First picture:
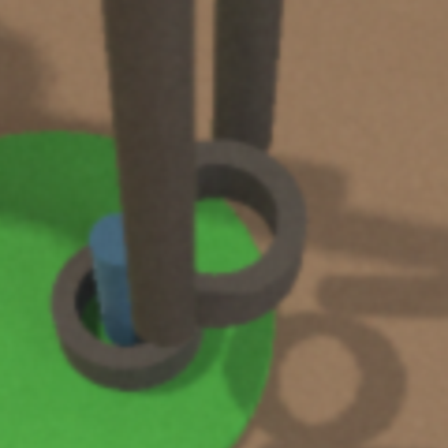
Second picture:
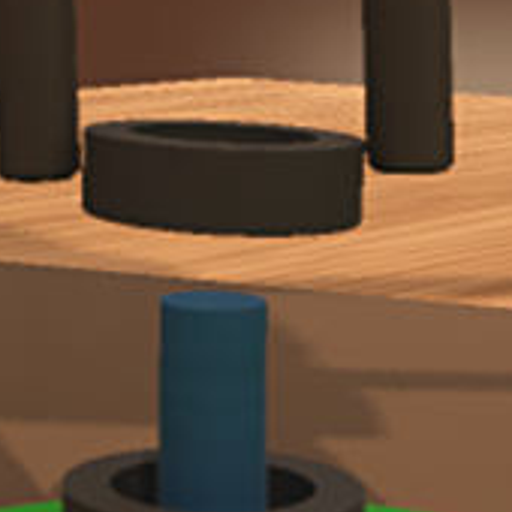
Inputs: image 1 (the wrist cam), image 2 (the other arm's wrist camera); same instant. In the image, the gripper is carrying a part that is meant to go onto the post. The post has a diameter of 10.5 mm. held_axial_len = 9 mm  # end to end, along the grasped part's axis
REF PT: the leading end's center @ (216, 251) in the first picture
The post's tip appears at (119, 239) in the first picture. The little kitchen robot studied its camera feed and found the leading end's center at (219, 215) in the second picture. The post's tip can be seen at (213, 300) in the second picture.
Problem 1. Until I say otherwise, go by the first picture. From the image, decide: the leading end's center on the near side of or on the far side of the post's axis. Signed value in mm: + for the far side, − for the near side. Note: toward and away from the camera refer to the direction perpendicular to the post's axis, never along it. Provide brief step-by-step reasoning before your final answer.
The first picture: leading end at (216, 251), post at (119, 239)
The second picture: leading end at (219, 215), post at (213, 300)
Let g be the gap along the axis, d the offset away from the first picture's camera, and s the offset to the right in the first picture
s ≈ 16.5 mm
In the first picture it looks -3.5 mm out along the axis: 0.61 g + 0.79 d - 0.05 s = -3.5
In the second picture it looks 8.9 mm out along the axis: 0.98 g - 0.07 d + 0.16 s = 8.9
Solving: g = 5.8 mm, d = -7.9 mm
Final answer: -7.9
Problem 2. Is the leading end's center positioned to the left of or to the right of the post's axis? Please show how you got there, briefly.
Leading end at (216, 251), post at (119, 239)
Gap along the axis ≈ 5.7 mm
Pushed straight on, it lands at (216, 272)
Its miss has a component of 94.5 px right
Scale that way ≈ 5.72 px/mm
Offset = 94.5 / 5.72 = 16.5 mm
Final answer: right
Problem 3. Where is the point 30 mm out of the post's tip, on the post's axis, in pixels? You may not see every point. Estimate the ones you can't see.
(102, 108)
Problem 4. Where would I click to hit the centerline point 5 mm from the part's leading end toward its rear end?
(216, 232)
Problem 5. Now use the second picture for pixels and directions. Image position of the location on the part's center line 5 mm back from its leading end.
(221, 168)
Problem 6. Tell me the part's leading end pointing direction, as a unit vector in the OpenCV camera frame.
[-0.03, 1.00, 0.06]
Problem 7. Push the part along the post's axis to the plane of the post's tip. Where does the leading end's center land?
(219, 269)
